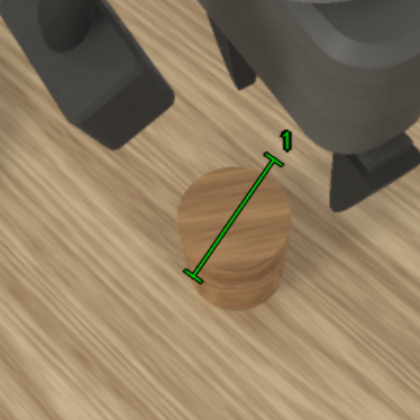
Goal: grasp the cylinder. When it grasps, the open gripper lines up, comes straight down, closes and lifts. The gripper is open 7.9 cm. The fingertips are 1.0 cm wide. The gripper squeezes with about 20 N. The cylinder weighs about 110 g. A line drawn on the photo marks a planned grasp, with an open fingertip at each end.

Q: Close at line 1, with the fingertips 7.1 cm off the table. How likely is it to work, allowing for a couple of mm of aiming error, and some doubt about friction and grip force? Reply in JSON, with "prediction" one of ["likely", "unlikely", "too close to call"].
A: {"prediction": "unlikely"}
